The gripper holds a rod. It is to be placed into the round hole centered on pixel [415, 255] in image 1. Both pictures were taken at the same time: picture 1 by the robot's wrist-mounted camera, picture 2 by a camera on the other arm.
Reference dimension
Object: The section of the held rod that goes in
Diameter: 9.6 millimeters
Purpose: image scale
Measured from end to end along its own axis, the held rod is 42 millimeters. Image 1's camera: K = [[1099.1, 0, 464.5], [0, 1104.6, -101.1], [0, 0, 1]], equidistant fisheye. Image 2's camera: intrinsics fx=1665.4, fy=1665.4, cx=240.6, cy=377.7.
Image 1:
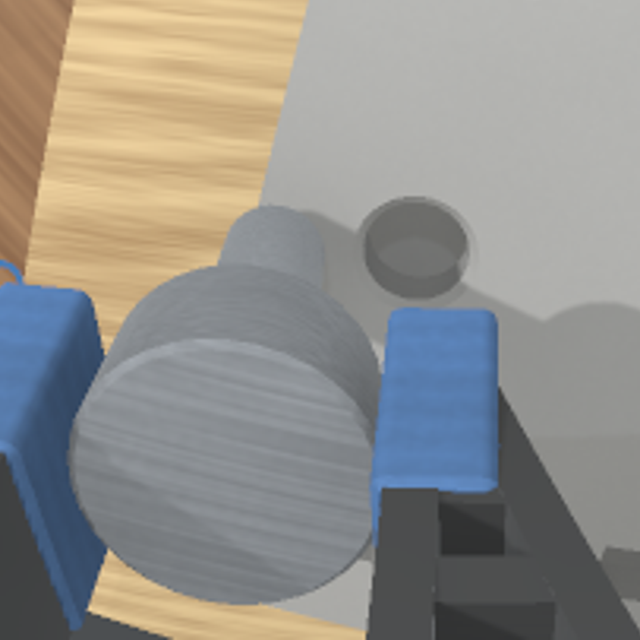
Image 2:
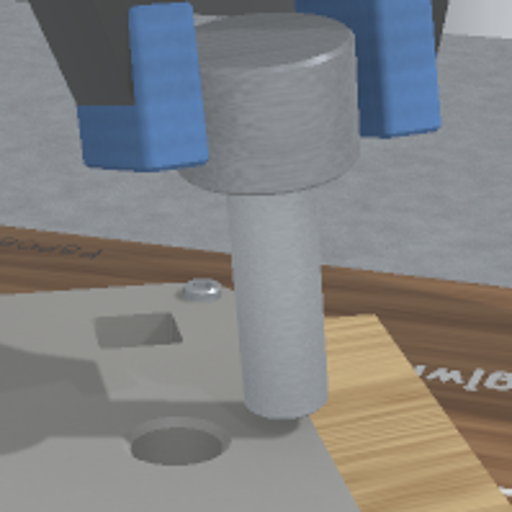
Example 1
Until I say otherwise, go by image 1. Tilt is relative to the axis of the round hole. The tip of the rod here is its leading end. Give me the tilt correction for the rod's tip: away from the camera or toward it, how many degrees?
Toward the camera, 3°
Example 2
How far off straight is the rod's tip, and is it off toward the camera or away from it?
3°, away from the camera
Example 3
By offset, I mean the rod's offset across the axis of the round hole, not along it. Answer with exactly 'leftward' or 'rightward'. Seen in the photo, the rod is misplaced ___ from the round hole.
leftward
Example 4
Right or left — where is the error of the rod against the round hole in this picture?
Left
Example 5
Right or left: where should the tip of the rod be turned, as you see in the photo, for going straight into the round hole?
right
